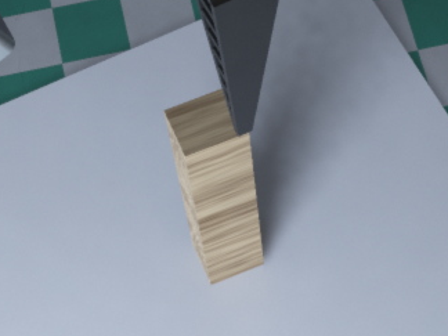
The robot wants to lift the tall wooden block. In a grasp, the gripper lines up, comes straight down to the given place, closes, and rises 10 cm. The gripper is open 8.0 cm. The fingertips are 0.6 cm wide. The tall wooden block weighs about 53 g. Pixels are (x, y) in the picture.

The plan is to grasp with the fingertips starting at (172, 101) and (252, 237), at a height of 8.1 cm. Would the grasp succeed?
Yes
